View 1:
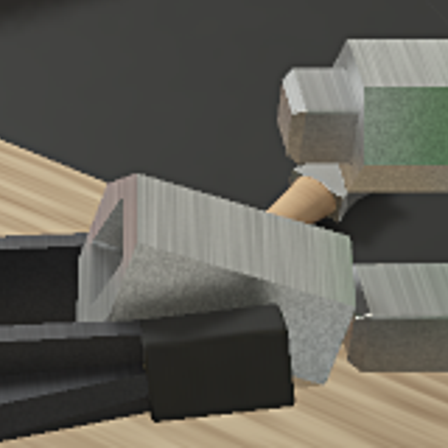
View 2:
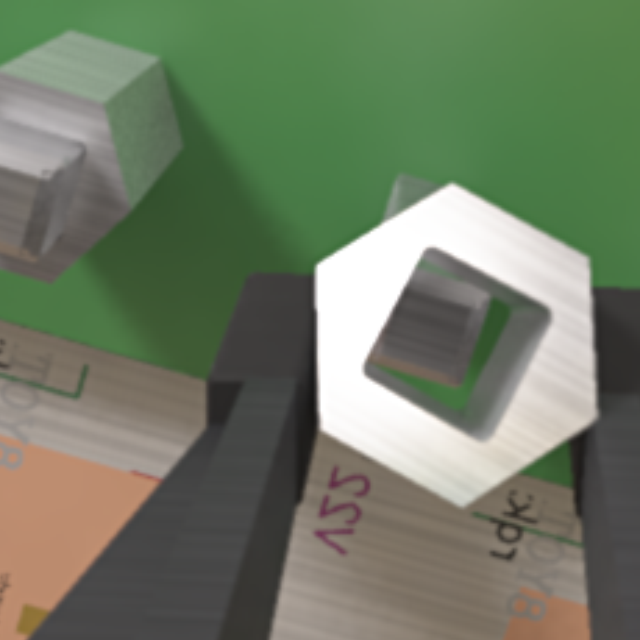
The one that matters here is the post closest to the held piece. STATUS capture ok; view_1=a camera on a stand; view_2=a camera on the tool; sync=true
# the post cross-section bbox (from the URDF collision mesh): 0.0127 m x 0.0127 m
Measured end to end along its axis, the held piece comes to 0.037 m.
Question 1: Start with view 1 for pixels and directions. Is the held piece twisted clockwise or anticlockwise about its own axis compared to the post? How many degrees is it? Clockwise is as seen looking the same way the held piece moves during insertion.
11 deg clockwise

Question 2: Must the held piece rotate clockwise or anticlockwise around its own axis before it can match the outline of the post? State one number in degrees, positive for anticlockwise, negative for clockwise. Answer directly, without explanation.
11

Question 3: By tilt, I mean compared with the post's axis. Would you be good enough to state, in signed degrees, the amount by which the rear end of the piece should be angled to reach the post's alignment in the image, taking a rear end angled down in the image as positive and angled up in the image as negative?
+16°

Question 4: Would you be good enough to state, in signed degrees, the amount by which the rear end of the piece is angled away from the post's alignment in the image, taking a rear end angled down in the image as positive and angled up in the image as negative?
-16°

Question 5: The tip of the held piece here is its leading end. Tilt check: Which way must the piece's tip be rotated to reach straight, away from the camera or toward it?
The tip must be rotated 10° toward the camera.

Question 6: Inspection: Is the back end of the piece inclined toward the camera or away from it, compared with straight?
The back end is inclined 10° toward the camera.

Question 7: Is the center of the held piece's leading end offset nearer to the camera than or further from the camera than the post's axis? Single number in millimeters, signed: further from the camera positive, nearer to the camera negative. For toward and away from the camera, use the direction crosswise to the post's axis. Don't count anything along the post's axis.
-1.8

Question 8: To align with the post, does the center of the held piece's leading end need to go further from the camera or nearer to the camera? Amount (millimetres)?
1.8 mm further
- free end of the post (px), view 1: (345, 318)
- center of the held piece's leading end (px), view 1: (320, 313)
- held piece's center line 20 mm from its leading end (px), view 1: (205, 280)
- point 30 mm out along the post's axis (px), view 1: (160, 319)
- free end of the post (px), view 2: (425, 331)
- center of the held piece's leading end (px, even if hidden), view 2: (437, 332)
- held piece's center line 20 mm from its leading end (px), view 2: (446, 337)
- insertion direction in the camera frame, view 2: [-0.01, -0.13, 0.99]
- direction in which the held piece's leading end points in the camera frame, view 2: [-0.05, 0.19, 0.98]
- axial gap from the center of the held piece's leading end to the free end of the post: 4.4 mm
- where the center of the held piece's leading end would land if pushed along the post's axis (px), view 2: (436, 319)
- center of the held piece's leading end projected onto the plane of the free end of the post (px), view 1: (347, 313)

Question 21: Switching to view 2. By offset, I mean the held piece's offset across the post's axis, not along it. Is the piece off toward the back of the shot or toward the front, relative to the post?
Toward the front

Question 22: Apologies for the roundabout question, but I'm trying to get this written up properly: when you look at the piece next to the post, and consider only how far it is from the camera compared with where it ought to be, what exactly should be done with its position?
Move it farther from the camera
